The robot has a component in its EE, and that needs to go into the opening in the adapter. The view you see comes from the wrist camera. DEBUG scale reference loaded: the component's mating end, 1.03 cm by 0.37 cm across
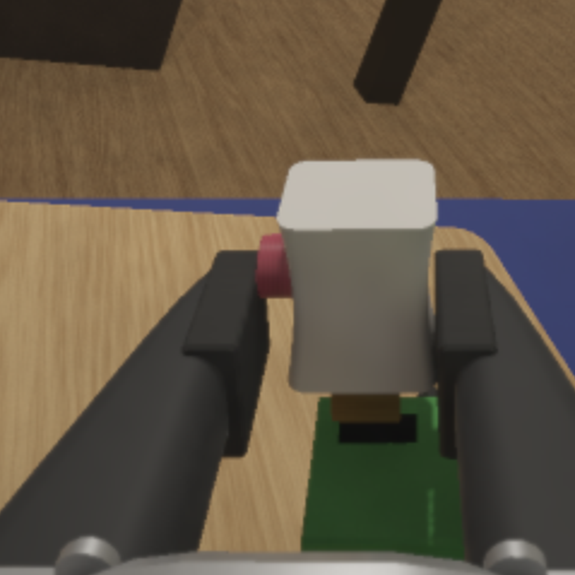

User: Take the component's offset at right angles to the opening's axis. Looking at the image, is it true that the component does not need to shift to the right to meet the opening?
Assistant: No
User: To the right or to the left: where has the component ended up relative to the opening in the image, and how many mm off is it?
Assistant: To the left, 2 mm
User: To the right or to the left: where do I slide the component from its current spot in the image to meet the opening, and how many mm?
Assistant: To the right, 2 mm
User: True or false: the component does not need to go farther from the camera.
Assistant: True
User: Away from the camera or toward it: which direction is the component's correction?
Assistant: Toward the camera.
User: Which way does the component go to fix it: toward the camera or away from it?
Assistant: Toward the camera, 2 mm.
